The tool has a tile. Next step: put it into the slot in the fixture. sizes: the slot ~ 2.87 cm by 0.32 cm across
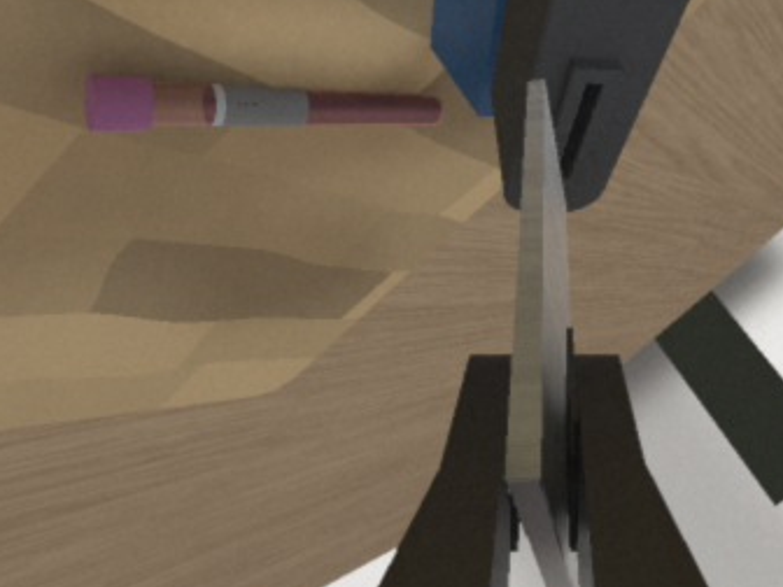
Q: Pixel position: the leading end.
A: (548, 146)
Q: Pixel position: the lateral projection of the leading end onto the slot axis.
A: (583, 161)
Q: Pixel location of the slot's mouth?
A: (577, 135)
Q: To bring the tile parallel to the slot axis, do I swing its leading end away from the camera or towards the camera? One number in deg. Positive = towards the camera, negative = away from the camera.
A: 17
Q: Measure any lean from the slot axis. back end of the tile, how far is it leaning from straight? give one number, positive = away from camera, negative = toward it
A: -17°
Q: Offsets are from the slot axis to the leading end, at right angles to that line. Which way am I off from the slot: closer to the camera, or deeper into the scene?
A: Closer to the camera.
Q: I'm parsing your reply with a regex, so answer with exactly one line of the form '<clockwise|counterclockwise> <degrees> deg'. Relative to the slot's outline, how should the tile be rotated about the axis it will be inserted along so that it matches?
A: clockwise 19 deg
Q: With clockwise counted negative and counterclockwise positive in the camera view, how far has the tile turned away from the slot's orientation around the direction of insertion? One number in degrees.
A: +19°
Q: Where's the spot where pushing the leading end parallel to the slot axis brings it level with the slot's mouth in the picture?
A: (542, 120)
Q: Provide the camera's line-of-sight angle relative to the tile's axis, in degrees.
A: 34°
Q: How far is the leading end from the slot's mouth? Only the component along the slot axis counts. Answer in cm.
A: 0.7 cm
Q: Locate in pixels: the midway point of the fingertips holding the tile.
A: (544, 384)
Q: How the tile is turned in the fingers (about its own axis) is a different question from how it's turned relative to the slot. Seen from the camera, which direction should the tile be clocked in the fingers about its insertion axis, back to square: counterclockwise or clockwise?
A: clockwise
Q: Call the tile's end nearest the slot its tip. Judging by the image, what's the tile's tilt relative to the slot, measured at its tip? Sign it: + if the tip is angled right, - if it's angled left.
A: 6°
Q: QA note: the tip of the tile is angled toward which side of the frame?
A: Right
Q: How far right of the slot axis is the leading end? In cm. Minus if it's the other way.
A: -0.6
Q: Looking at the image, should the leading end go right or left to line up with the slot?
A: Right
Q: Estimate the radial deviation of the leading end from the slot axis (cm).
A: 0.9 cm
